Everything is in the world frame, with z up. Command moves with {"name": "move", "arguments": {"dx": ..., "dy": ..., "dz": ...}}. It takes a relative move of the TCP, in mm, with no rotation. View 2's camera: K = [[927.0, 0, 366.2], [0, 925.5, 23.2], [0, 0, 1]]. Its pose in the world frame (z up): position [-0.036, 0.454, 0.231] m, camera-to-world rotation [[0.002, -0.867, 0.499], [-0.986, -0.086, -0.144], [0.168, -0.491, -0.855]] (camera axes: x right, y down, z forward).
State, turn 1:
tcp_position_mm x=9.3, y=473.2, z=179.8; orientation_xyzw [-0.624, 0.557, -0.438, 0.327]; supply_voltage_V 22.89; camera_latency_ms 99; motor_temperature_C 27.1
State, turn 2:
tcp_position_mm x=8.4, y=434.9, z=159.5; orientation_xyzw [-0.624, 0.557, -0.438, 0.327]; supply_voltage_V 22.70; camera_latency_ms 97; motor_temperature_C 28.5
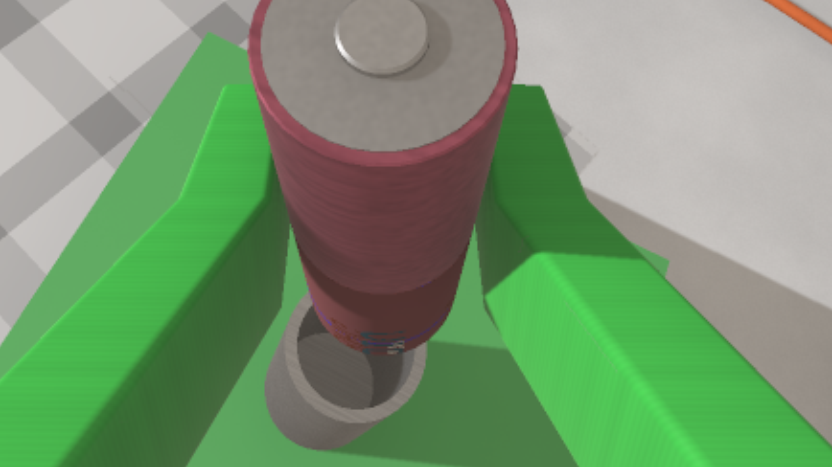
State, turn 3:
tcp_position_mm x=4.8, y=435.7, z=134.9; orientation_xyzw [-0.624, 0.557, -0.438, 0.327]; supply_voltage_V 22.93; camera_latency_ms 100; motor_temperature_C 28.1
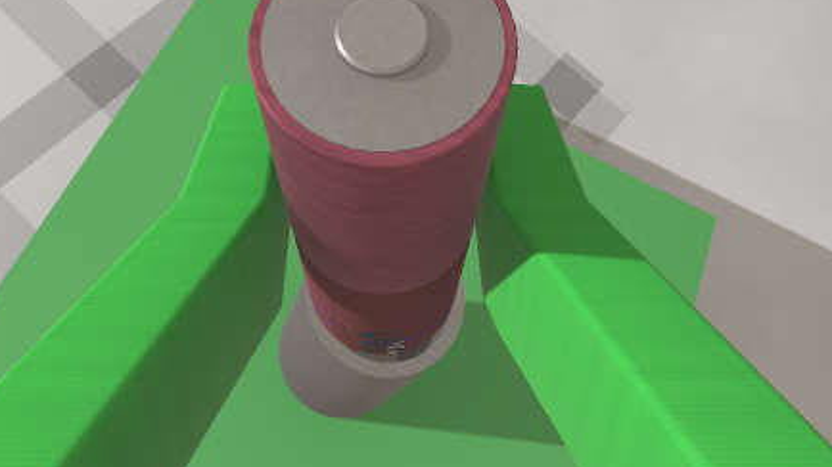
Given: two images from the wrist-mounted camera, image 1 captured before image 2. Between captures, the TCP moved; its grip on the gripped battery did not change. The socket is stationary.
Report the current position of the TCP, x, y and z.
x=4.8, y=435.7, z=134.9
